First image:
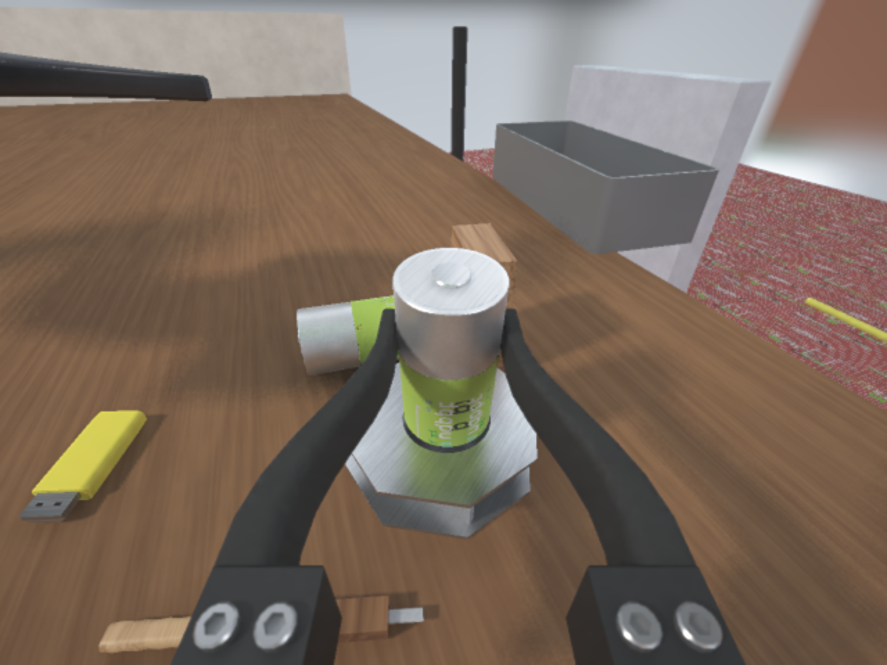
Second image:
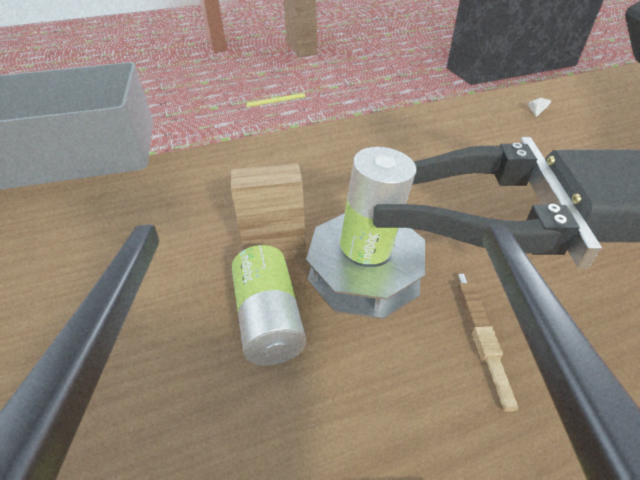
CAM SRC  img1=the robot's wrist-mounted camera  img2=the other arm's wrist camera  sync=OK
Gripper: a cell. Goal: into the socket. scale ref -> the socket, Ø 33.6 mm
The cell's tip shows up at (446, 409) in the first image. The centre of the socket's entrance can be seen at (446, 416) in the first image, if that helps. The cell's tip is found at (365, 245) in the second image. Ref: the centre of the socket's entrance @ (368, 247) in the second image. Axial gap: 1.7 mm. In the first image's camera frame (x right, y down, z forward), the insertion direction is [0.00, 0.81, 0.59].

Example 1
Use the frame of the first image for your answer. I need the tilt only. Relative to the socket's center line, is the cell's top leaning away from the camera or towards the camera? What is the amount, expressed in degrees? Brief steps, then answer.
If it were straight, the cell would be seen about 43° from end-on
It's seen about 37° from end-on
Its top leans 43 - 37 = 6° towards the camera, so its tip points away from the camera
So: Towards, 6°

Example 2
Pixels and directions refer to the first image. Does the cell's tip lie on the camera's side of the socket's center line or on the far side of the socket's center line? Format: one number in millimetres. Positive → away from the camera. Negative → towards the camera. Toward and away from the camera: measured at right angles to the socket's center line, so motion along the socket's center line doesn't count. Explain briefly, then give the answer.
The first image: tip at (446, 409), socket at (446, 416)
The second image: tip at (365, 245), socket at (368, 247)
Let g be the gap along the axis, d the offset away from the first image's camera, and s the offset to the right in the first image
s ≈ 0.1 mm
In the first image it looks 2.7 mm out along the axis: 0.67 g + 0.74 d = 2.7
In the second image it looks -2.1 mm across the axis (right is positive): -0.99 d - 0.11 s = -2.1
Solving: g = 1.7 mm, d = 2.1 mm
So: 2.1
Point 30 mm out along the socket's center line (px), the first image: (447, 355)
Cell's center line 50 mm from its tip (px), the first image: (450, 307)
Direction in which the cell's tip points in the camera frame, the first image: [-0.01, 0.74, 0.67]
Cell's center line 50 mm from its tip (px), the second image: (381, 180)
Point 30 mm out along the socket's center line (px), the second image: (372, 211)
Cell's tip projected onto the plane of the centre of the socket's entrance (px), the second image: (365, 247)
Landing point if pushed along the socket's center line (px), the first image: (446, 412)

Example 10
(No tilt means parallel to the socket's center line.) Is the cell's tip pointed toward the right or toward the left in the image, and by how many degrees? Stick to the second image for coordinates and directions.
Toward the left, 6°

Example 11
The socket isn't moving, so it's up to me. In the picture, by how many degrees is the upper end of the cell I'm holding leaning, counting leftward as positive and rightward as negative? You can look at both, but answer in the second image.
-6°
